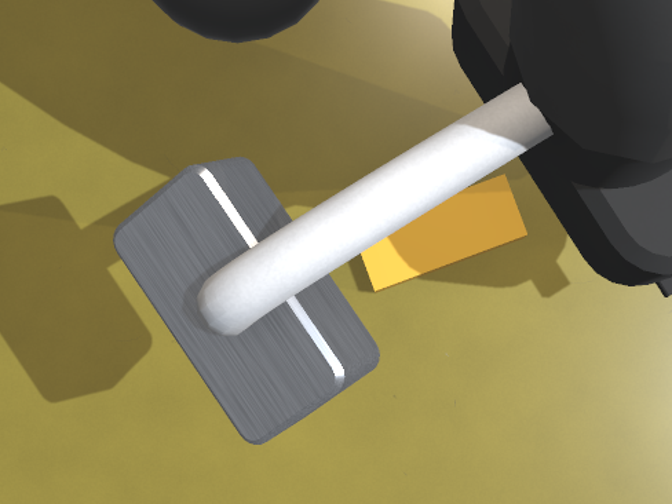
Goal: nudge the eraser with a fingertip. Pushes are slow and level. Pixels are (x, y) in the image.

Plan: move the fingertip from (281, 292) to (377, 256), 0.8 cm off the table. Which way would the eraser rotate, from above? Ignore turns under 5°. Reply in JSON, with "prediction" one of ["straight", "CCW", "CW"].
{"prediction": "straight"}
